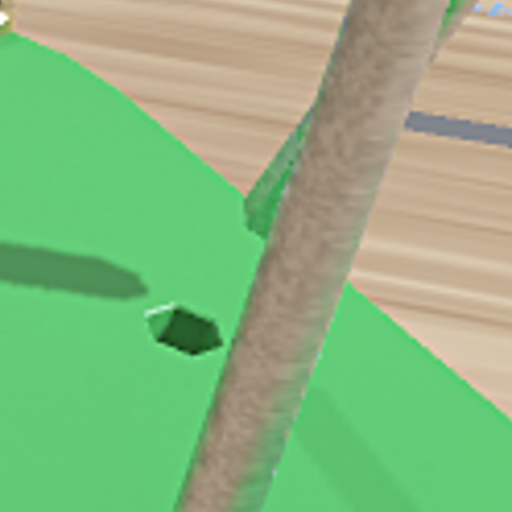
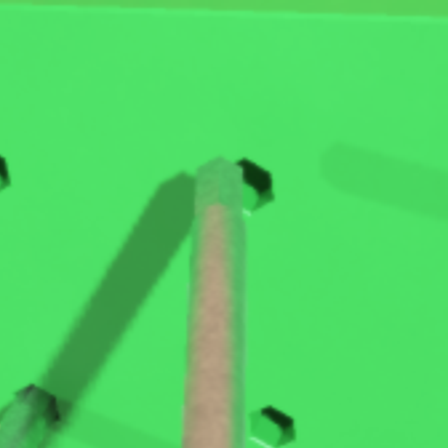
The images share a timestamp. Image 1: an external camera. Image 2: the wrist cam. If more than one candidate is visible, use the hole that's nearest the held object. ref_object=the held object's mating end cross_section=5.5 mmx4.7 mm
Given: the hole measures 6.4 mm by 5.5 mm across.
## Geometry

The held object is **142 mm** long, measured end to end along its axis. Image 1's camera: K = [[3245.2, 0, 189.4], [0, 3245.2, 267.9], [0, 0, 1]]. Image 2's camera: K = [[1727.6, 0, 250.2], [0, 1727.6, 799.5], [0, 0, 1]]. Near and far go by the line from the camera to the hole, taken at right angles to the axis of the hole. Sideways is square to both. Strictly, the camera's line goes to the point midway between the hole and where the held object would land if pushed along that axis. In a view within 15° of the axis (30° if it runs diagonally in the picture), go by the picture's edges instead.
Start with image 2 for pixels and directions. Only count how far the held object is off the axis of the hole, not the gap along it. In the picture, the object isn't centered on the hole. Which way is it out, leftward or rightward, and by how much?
Leftward, 2.8 mm

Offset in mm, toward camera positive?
5.0 mm

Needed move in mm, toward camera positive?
-5.0 mm

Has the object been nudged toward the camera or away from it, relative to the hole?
Toward it

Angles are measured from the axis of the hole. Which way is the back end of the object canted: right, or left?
It's canted right.

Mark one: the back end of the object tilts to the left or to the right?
right

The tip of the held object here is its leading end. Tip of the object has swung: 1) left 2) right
1

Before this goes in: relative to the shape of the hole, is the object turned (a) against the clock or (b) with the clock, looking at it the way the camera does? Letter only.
b

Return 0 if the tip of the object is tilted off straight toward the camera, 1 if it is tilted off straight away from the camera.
1

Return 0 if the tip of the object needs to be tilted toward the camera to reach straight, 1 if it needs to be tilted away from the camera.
0

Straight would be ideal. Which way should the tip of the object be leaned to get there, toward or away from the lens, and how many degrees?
Toward the lens, 9°
